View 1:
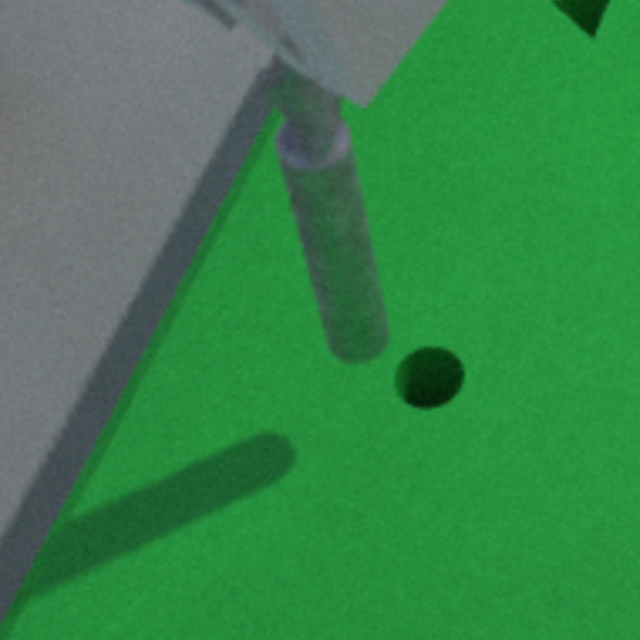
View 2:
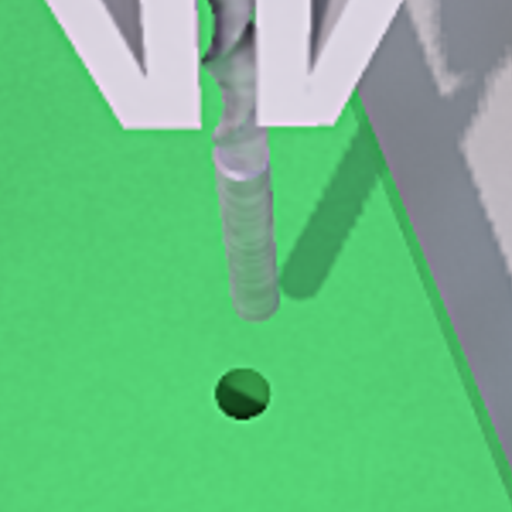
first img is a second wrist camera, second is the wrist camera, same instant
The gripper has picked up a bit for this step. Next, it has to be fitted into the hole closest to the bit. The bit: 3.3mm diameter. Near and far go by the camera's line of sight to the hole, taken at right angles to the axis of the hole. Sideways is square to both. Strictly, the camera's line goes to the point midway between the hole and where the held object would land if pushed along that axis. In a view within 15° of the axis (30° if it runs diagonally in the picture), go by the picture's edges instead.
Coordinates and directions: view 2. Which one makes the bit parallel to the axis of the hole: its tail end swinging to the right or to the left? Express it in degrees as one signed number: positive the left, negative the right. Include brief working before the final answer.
Leading end at (256, 302)
30 mm back along its center line: (234, 82)
If it were straight, that would be at (257, 75)
The difference has a component of 23.1 px to the left
At about 18.59 px/mm, that's 23.1 / 18.59 = 1.2 mm
Its tail end leans asin(1.2 / 30) = 2° that way, so its leading end points to the right
So: -2
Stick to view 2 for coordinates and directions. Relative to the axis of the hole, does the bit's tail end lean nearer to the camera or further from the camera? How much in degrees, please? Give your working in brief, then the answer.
If it were straight, the bit would be seen about 24° from end-on
It's seen about 23° from end-on
Its tail end leans 24 - 23 = 1° nearer to the camera, so its leading end points further from the camera
So: nearer, 1°
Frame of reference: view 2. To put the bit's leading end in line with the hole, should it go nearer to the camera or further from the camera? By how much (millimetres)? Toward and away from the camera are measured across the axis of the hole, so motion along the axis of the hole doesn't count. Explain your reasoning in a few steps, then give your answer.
View 2: leading end at (256, 302), hole at (242, 393)
View 1: leading end at (359, 339), hole at (429, 377)
Let g be the gap along the axis, d the offset away from view 2's camera, and s the offset to the right in view 2
s ≈ 1.0 mm
In view 2 it looks 6.3 mm out along the axis: 0.36 g + 0.93 d - 0.01 s = 6.3
In view 1 it looks 3.1 mm out along the axis: 0.43 g - 0.54 d + 0.72 s = 3.1
Solving: g = 9.5 mm, d = 3.1 mm
So: nearer, 3.1 mm
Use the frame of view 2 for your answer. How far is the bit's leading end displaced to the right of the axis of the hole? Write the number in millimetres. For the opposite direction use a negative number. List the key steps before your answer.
Leading end at (256, 302), hole at (242, 393)
Gap along the axis ≈ 9.5 mm
Pushed straight in, it lands at (255, 354)
Its miss has a component of 12.9 px to the right
Scale that way ≈ 13.55 px/mm
Offset = 12.9 / 13.55 = 1.0 mm
So: 1.0
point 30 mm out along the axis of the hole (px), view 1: (358, 112)
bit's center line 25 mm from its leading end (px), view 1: (304, 101)
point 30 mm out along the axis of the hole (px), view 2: (240, 207)
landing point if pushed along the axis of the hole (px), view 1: (381, 408)
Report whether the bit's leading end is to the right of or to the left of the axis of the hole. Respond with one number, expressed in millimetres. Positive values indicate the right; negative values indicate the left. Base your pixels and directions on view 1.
-3.1
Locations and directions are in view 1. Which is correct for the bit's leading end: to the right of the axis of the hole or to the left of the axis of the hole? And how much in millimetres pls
left, 3.1 mm
